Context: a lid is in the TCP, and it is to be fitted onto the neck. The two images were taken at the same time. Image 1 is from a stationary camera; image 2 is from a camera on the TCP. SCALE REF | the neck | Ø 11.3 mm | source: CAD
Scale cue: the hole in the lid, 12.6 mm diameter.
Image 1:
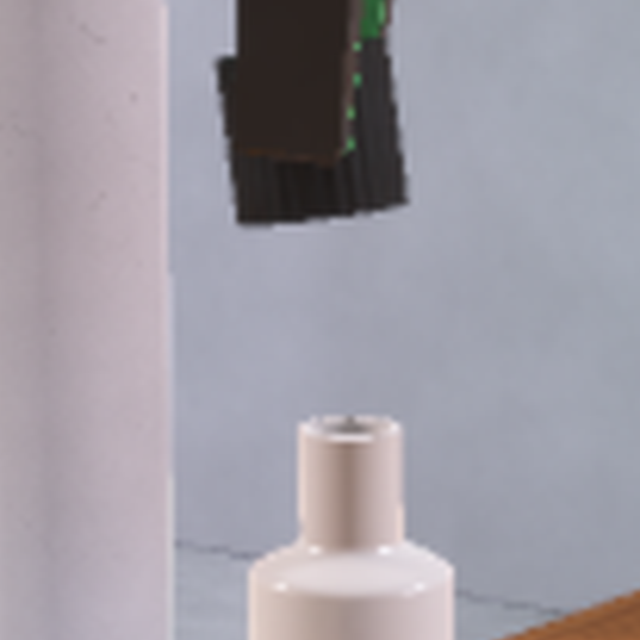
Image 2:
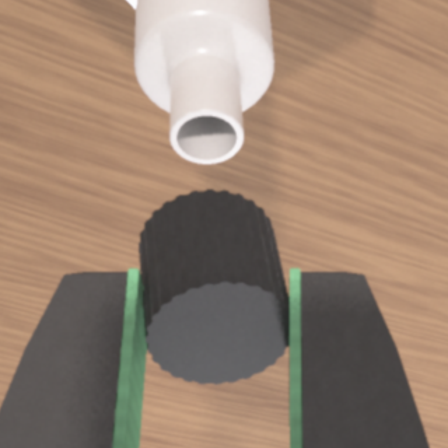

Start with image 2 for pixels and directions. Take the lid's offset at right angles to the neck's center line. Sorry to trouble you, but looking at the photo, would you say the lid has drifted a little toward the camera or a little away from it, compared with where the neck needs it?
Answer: toward

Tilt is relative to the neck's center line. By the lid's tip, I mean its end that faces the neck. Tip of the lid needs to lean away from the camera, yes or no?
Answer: No

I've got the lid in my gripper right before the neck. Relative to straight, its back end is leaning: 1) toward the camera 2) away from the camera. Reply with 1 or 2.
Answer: 1

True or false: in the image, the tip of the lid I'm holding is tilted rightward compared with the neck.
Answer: False
